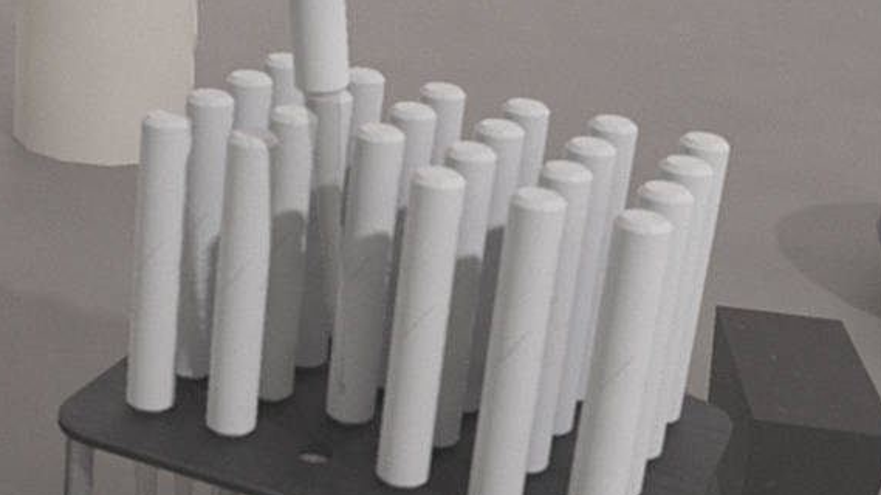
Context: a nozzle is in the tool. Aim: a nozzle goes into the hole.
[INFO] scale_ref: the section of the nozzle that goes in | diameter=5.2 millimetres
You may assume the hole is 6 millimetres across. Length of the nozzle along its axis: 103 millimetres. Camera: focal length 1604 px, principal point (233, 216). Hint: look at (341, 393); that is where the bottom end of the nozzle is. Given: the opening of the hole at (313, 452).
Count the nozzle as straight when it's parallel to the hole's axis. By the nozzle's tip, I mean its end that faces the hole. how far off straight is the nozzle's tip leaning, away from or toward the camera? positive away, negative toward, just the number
+3°
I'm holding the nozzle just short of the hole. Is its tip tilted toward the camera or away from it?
Away from the camera.
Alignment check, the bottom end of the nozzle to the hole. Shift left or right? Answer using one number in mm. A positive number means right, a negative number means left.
-3.4
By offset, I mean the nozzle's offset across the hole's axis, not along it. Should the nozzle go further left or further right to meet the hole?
left
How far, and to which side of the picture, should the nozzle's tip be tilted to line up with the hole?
8° to the left
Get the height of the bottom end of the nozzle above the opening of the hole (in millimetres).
11.0
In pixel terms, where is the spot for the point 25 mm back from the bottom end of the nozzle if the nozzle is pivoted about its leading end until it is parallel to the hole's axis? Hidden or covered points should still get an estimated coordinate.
(356, 248)
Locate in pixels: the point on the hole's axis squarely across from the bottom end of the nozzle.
(320, 392)
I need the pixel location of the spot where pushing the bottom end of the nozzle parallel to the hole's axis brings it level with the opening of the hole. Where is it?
(334, 453)
